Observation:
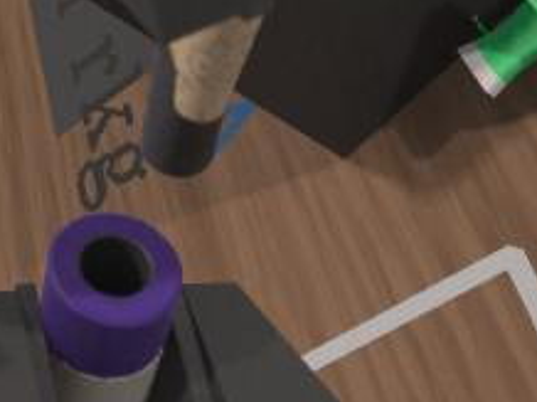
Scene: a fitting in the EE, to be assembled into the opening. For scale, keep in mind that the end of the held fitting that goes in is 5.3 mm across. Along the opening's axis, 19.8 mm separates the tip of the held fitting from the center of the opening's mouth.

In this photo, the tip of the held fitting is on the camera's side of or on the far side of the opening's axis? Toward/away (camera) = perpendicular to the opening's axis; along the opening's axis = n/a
Camera's side
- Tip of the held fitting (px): [175, 149]
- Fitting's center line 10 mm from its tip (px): [196, 57]
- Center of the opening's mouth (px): [115, 265]
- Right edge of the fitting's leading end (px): [212, 158]
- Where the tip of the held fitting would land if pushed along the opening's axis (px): [135, 298]
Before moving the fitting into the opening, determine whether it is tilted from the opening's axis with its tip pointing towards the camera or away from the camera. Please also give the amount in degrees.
Away, 2 deg
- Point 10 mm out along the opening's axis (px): [132, 194]
